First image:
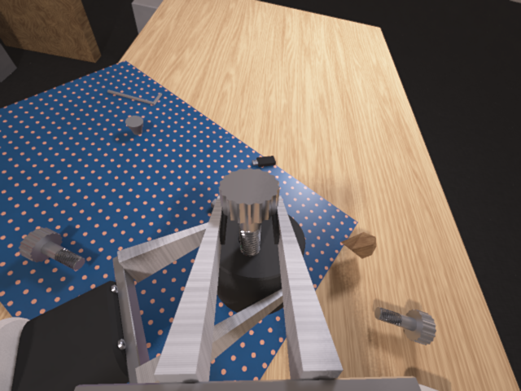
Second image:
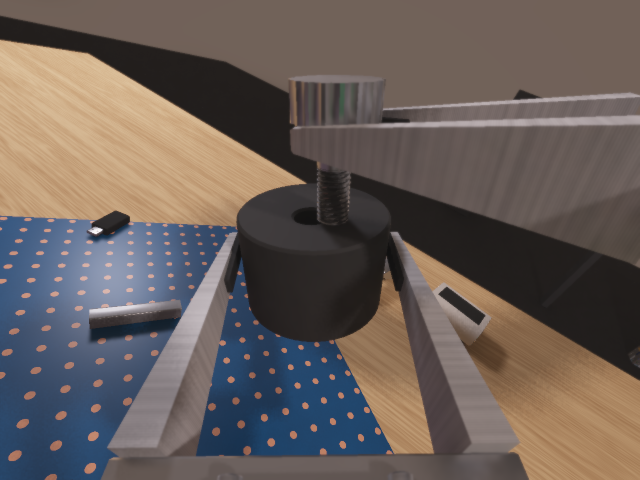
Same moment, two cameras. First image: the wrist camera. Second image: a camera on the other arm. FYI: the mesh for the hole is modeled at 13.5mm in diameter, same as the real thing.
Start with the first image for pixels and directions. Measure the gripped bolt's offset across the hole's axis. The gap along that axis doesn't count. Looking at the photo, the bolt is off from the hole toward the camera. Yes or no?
Yes
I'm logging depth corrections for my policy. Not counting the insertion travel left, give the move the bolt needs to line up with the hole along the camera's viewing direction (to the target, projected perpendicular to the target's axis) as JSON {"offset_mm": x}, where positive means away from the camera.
{"offset_mm": 8.8}
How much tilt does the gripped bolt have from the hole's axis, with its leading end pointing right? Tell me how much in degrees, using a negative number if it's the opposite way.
0
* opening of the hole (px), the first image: (248, 237)
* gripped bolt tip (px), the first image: (250, 248)
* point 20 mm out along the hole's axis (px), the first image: (248, 214)
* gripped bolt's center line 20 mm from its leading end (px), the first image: (249, 225)
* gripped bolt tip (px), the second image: (332, 219)
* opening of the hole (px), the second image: (311, 215)
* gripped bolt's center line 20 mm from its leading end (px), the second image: (334, 167)
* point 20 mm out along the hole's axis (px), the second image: (310, 164)
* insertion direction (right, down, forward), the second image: [0.00, 0.85, 0.53]
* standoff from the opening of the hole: 0.02 cm
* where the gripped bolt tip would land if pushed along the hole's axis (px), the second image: (332, 219)
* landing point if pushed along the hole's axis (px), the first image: (250, 248)
